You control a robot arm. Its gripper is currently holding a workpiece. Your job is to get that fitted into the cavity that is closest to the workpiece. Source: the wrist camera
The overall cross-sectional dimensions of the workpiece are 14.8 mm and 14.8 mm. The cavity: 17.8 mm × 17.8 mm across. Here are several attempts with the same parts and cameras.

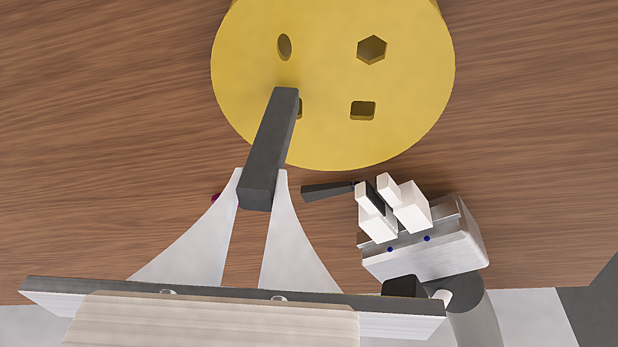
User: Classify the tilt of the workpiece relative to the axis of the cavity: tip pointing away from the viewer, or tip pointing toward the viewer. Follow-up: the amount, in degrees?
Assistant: 2° away
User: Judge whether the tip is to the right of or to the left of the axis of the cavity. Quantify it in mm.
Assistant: 1.7 mm left
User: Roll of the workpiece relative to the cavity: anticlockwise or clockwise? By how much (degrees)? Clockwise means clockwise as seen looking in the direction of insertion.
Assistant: 1° anticlockwise
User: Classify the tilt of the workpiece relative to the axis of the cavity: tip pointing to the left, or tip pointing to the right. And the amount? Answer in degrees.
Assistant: 4° right
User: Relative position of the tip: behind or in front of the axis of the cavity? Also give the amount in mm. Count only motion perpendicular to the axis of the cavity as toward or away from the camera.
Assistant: 11.9 mm in front
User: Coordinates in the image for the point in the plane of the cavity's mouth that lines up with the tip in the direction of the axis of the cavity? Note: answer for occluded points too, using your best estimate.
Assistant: (287, 91)
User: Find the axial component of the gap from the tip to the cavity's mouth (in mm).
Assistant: 6.0

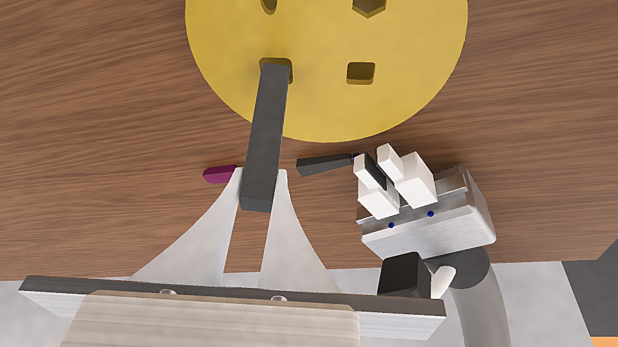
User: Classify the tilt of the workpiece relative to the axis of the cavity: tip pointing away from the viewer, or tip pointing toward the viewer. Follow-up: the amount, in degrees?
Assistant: 8° toward
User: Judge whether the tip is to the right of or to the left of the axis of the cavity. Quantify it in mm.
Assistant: 0.2 mm left
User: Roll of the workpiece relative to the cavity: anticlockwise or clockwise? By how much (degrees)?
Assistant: 8° clockwise
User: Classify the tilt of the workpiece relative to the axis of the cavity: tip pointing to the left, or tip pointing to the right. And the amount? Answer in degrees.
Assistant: 2° left
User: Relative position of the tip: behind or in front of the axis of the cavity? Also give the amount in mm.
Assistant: 0.7 mm in front
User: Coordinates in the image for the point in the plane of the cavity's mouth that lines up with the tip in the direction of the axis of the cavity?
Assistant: (276, 70)
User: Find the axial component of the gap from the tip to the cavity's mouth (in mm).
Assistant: 2.9

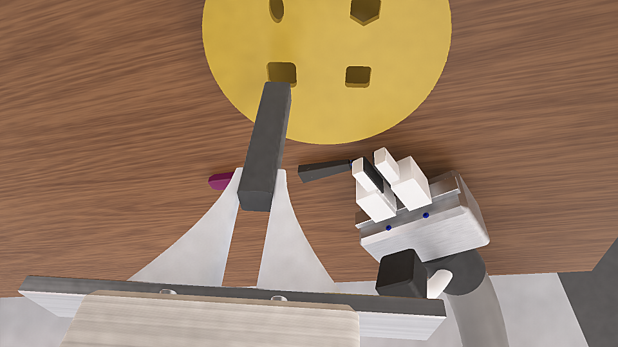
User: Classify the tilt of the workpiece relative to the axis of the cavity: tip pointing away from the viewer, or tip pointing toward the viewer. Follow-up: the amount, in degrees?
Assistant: 0°
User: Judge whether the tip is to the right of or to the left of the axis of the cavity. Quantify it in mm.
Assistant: 0.0 mm
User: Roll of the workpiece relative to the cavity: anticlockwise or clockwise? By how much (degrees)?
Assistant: 0°
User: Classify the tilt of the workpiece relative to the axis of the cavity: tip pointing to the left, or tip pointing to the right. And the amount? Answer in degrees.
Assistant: 0°
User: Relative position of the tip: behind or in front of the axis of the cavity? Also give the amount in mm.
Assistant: 0.0 mm
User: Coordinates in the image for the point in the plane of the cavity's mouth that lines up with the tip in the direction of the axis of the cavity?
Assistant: (281, 75)
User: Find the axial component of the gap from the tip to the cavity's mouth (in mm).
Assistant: 17.7

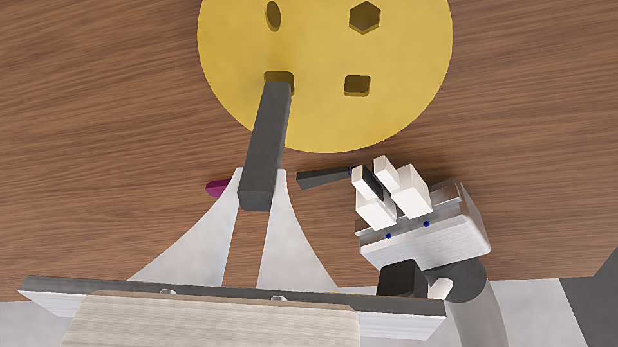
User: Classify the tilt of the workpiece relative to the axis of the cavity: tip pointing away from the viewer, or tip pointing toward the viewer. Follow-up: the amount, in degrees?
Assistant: 0°
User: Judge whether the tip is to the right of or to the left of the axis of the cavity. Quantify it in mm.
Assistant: 0.4 mm right
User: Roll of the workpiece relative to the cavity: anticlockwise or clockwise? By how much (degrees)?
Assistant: 0°
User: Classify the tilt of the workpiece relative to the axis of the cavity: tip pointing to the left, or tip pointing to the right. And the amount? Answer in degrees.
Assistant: 0°
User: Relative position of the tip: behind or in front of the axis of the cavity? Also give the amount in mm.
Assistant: 1.0 mm in front
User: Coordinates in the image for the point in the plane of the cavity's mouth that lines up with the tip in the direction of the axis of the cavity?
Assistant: (280, 82)
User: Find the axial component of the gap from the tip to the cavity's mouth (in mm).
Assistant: 9.6

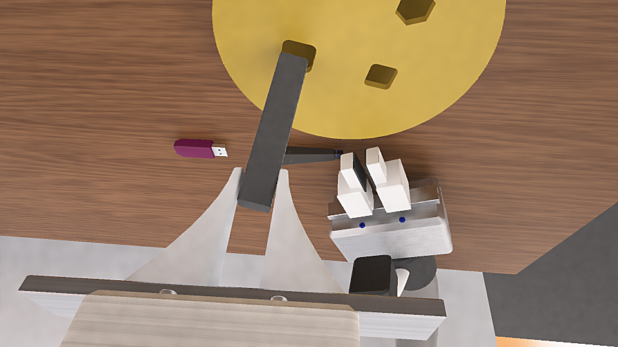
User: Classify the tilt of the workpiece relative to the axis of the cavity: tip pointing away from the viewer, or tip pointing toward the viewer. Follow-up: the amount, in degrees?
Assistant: 16° toward
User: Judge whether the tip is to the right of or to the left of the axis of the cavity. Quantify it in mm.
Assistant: 1.6 mm left
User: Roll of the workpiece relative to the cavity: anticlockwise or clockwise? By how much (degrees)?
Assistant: 2° anticlockwise
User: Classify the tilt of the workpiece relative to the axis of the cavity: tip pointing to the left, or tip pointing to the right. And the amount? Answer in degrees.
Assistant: 5° right
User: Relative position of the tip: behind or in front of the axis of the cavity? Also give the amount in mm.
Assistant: 1.1 mm behind
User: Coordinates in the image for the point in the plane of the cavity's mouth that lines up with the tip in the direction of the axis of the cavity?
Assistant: (294, 58)
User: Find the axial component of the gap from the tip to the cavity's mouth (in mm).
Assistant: 4.8

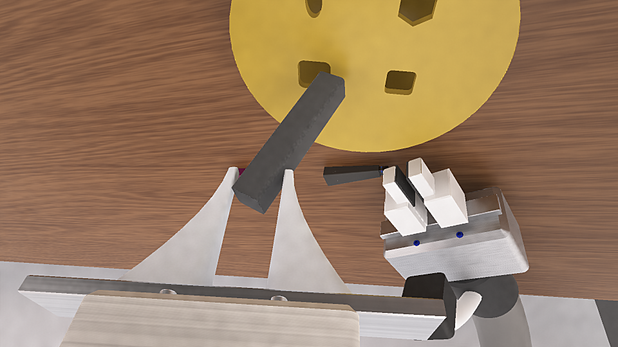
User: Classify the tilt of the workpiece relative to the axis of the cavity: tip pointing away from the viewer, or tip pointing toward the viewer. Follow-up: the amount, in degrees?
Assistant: 13° toward
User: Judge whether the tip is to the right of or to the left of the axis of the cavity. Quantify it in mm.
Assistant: 10.8 mm right
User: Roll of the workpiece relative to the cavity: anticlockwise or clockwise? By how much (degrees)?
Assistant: 3° anticlockwise
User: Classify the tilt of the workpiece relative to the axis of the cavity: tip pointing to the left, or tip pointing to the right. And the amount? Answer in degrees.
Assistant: 19° right
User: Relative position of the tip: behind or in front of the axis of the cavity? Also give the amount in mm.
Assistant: 2.1 mm in front
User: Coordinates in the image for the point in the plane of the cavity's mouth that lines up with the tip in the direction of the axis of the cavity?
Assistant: (334, 77)
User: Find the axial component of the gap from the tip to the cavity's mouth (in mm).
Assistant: 6.8

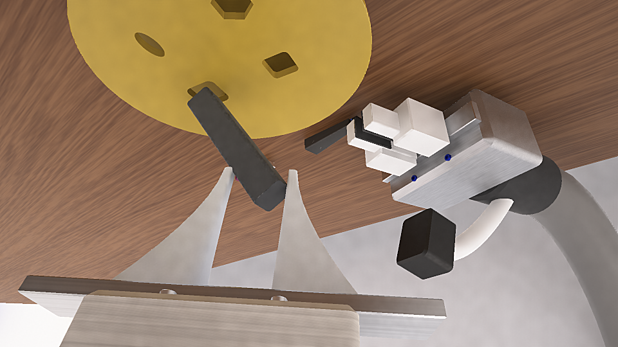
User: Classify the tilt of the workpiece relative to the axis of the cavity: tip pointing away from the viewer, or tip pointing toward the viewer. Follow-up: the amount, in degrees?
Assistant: 22° away
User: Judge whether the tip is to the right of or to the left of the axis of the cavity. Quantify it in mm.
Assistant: 1.7 mm left
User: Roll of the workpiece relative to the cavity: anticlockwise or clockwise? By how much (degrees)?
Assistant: 3° clockwise
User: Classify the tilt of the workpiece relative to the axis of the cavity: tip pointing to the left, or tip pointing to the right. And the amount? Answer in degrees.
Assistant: 25° left
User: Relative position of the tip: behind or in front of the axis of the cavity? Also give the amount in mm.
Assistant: 2.0 mm behind
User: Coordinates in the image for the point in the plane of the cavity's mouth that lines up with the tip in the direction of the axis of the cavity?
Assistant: (204, 96)
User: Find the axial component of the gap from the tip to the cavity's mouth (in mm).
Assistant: 4.1

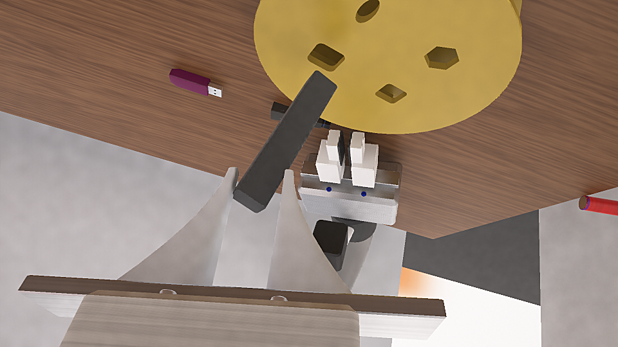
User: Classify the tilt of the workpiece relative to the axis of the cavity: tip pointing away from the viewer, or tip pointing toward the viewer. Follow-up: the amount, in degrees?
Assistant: 5° away
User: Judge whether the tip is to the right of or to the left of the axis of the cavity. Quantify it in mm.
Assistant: 1.5 mm right
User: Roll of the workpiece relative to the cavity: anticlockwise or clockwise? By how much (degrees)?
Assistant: 1° anticlockwise
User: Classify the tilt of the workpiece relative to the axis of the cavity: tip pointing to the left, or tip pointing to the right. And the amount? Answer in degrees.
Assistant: 13° right
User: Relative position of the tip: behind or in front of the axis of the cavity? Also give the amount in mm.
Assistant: 0.7 mm in front
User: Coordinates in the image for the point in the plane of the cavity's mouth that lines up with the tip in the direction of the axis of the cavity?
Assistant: (328, 58)
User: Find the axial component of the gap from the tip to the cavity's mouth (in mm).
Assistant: 18.6
